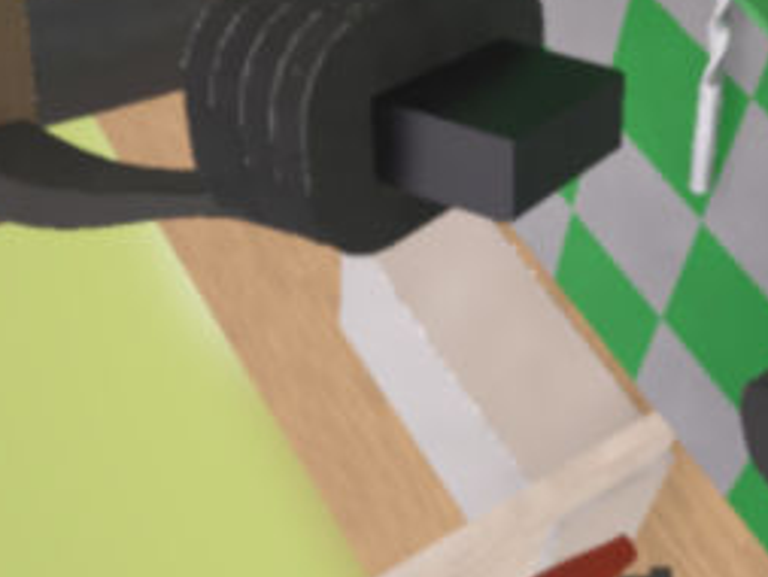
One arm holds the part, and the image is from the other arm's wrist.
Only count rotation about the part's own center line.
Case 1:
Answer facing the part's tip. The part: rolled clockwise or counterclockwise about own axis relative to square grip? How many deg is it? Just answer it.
counterclockwise, 8 degrees
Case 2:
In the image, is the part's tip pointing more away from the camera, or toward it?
toward
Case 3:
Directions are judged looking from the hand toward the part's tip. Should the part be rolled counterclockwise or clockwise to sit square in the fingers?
counterclockwise
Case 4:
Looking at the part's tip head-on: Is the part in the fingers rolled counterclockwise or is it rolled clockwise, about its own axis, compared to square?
counterclockwise
